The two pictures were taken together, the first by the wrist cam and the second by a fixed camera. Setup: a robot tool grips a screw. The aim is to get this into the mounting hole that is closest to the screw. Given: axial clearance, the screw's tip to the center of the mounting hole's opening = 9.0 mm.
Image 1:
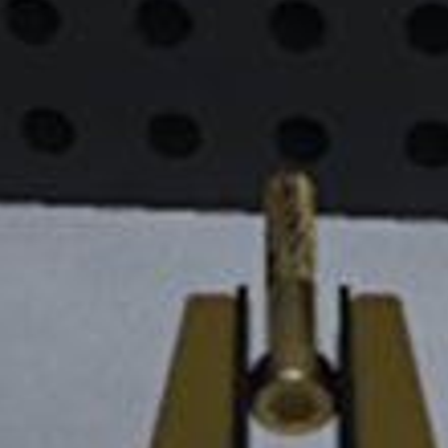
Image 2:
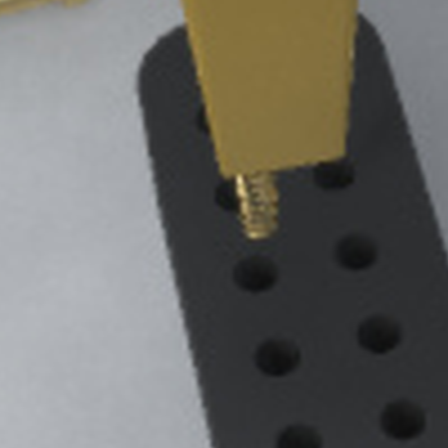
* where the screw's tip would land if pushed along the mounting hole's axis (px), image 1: (301, 129)
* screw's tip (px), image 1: (289, 190)
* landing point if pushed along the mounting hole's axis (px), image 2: (266, 271)
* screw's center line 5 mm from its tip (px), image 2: (258, 200)
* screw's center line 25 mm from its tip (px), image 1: (293, 392)
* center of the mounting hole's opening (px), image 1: (301, 140)
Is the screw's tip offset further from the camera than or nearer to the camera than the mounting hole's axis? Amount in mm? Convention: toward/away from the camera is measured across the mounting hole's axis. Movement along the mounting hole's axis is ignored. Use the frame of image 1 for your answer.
nearer, 1 mm
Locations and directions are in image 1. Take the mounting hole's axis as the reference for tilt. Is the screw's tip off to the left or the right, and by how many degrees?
The left, 7.3°
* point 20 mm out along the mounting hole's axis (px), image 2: (241, 162)
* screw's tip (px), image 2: (260, 223)
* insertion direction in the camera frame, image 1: [0.12, -0.65, 0.75]
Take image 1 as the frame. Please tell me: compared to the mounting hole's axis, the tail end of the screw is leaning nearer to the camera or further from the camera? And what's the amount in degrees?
nearer, 1.9°
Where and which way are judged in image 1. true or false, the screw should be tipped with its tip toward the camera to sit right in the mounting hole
true
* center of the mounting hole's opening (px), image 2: (256, 273)
